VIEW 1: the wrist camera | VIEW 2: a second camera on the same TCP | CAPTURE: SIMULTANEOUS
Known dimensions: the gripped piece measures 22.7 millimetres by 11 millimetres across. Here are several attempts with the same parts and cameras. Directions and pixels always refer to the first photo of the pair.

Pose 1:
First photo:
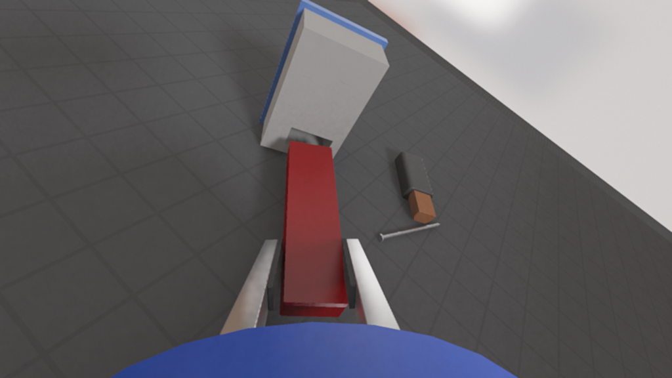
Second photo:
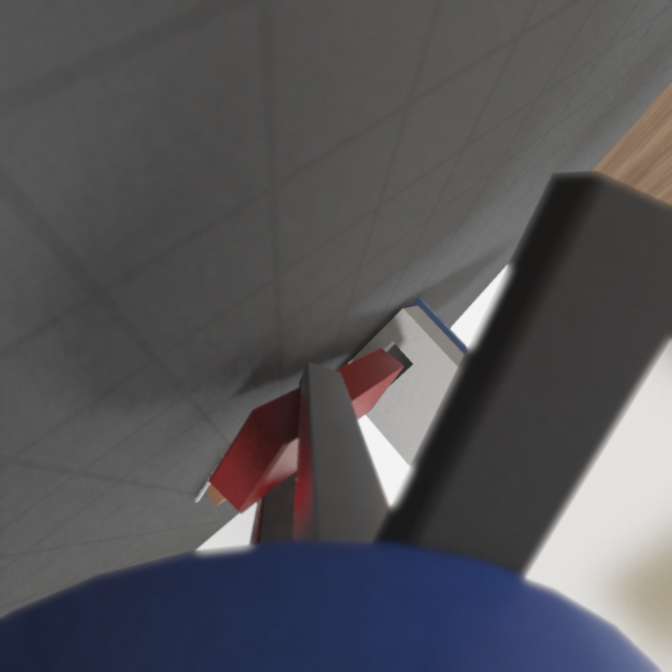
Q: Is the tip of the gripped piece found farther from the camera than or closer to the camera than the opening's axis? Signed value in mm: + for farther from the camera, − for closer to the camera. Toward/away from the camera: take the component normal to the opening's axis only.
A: -1.9
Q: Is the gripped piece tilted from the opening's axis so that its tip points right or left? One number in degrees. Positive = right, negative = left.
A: -1
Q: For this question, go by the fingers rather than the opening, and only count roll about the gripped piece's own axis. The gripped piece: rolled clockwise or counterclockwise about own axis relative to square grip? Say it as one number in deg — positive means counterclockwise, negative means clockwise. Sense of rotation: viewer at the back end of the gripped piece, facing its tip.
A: -12
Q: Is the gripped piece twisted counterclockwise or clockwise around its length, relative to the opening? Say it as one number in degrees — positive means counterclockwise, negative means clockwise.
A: 10
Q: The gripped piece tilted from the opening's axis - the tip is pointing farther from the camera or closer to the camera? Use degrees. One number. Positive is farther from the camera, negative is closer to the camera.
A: 1

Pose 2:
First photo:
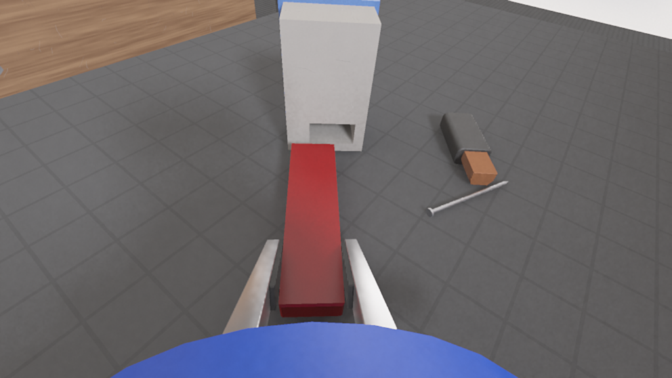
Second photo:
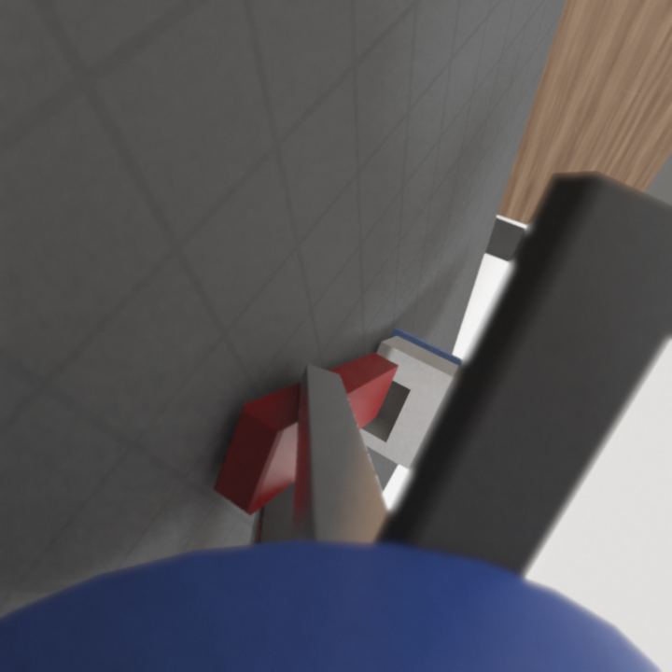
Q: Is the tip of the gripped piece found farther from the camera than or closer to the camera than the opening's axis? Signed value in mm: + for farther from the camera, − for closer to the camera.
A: 4.9
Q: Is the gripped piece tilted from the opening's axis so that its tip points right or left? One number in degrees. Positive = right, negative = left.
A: 0
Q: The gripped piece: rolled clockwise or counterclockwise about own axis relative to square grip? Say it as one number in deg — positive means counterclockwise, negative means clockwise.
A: 0
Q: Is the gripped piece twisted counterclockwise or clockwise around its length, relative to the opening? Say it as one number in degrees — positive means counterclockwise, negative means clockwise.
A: 0
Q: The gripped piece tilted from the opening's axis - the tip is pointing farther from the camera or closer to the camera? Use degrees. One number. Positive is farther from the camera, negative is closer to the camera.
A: -1
